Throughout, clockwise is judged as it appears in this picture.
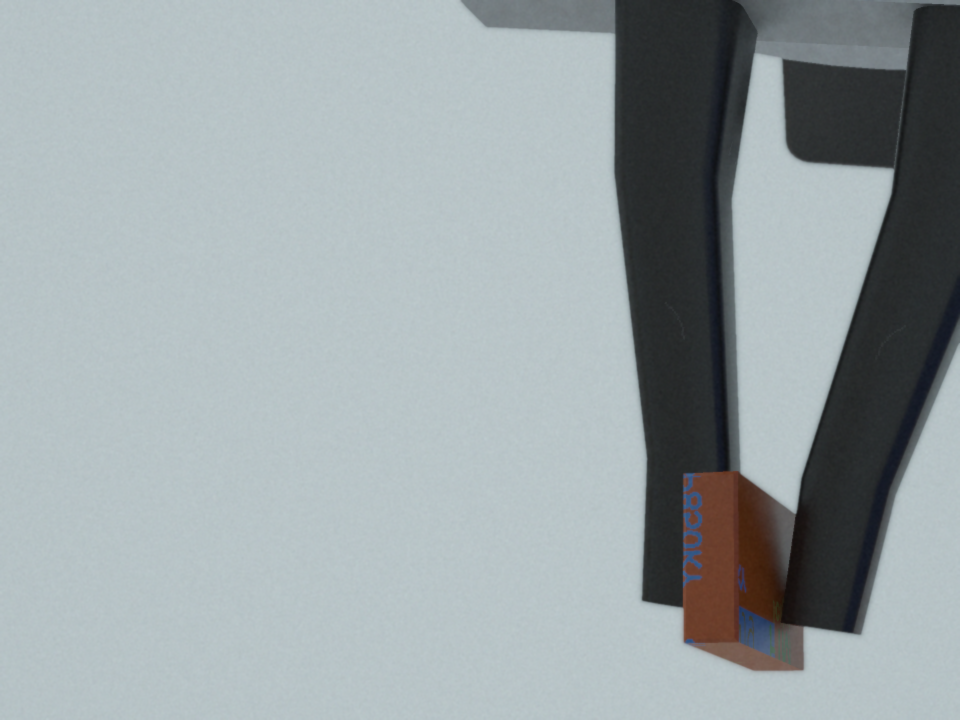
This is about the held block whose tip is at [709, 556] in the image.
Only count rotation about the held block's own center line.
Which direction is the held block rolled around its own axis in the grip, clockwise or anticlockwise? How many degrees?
anticlockwise, 9°
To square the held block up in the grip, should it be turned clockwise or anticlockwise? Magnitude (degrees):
clockwise, 9°
